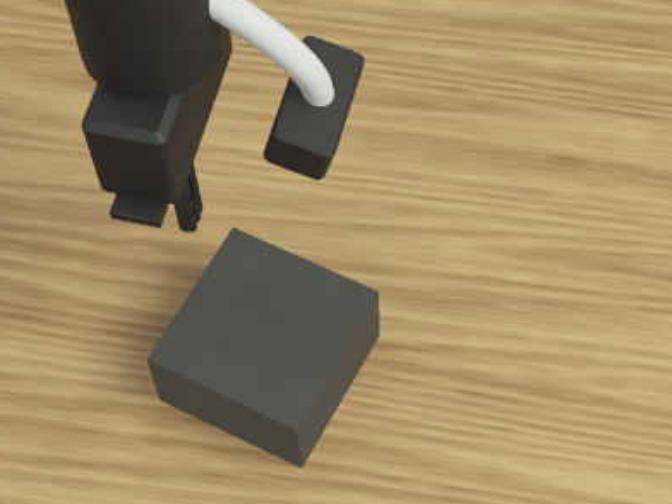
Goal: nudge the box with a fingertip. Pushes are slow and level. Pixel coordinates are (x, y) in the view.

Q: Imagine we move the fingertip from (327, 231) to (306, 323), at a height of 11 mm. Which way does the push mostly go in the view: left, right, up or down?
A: down

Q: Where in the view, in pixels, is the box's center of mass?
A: (267, 346)

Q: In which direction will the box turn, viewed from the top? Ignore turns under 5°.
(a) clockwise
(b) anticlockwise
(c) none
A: a
